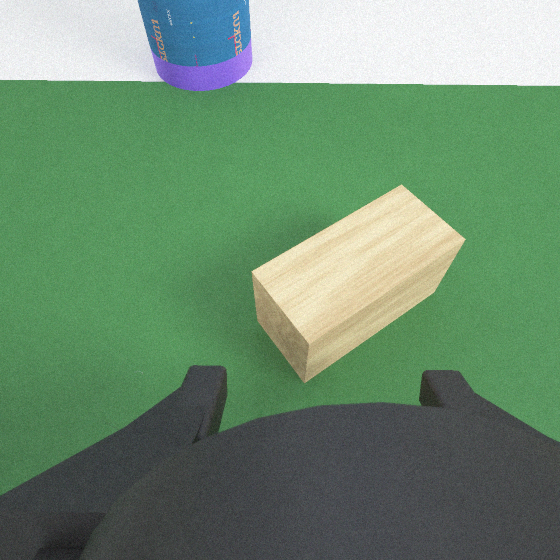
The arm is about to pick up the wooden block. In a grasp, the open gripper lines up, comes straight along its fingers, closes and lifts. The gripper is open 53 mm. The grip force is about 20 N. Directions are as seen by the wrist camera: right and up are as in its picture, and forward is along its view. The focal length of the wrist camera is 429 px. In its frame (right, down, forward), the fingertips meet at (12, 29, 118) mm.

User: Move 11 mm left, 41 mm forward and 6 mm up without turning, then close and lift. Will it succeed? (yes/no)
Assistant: no
